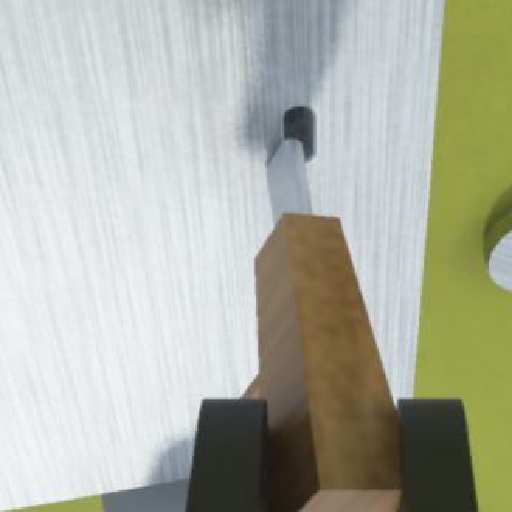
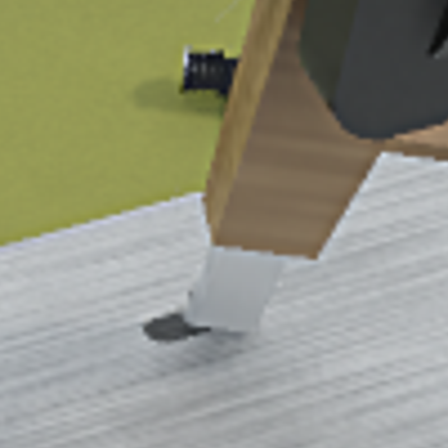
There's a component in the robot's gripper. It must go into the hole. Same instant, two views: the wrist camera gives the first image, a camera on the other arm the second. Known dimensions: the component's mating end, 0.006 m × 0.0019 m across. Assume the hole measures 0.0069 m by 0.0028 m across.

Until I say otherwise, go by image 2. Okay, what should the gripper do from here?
Swing the component's back end 11 degrees to the left and 4 degrees nearer to the camera, pivoting on its tip. Turn it 20 degrees anticlockwise, as seen from its back end. Move the component 2.3 mm to the left. Then guide it straight in.
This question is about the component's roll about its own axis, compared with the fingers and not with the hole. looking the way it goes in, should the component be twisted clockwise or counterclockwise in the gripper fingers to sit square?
counterclockwise
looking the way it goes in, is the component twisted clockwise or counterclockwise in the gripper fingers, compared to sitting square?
clockwise
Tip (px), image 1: [283, 157]
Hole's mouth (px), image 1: [298, 136]
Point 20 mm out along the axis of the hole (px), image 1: [343, 299]
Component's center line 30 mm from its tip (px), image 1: [330, 461]
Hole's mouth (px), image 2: [188, 320]
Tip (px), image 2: [219, 321]
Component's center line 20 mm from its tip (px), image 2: [310, 106]
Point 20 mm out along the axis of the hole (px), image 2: [219, 107]
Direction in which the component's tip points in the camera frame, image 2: [-0.18, 0.71, 0.68]
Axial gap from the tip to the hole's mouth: 0.7 mm
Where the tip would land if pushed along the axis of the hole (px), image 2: [218, 328]
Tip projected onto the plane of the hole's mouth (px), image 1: [282, 151]
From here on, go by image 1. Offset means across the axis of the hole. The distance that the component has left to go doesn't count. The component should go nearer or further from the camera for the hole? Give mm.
Nearer, 1.4 mm.
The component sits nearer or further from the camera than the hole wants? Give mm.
Further, 1.4 mm.
